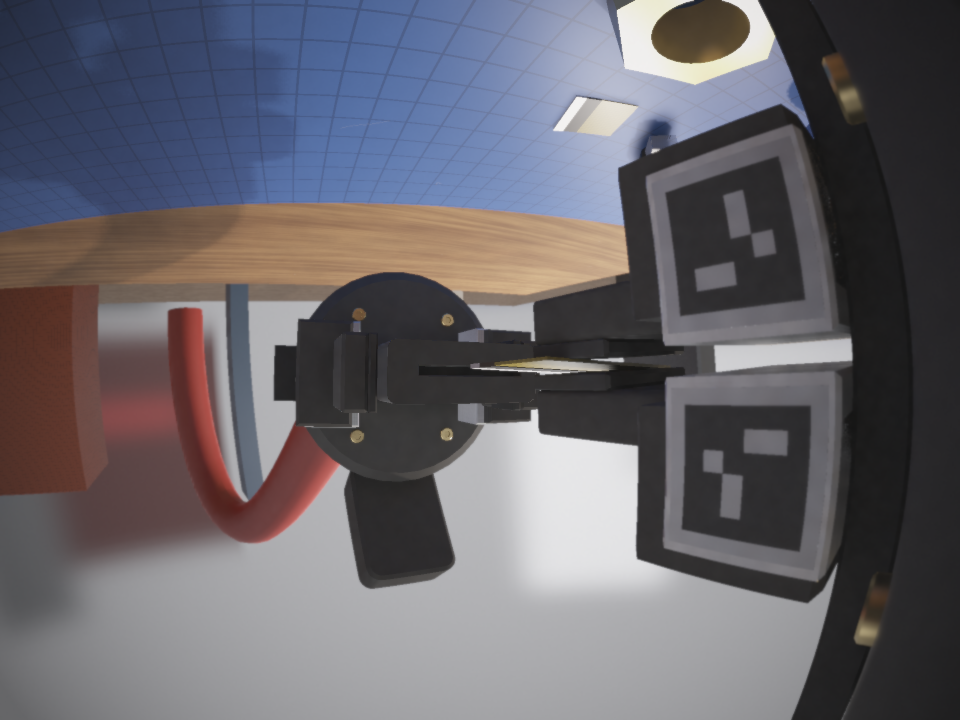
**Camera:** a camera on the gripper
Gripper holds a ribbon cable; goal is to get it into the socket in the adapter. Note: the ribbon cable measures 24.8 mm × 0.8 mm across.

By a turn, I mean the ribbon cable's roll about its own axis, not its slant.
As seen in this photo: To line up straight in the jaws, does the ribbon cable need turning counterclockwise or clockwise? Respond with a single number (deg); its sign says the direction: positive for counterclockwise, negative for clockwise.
5
